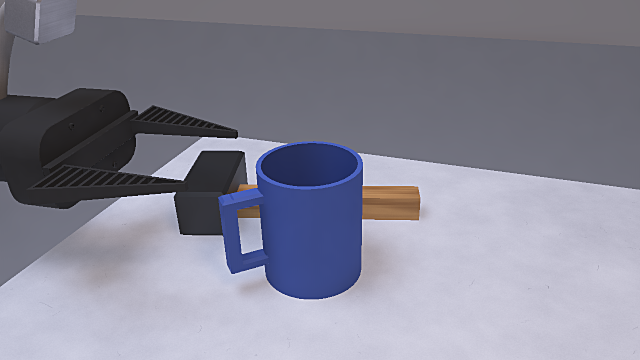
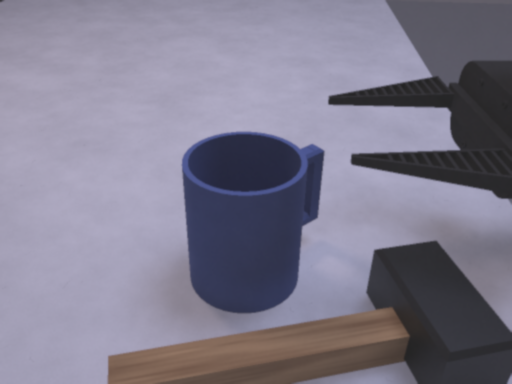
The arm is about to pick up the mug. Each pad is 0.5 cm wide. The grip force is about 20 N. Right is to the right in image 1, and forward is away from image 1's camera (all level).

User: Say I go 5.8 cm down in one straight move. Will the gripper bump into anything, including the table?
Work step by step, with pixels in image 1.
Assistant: Path of the gripper's tip: (214, 157) to (223, 229)
Height above the table: 10.0 cm to 4.2 cm
After 5.3 cm, a finger hits the mallet at (185, 179).
Answer: Yes.
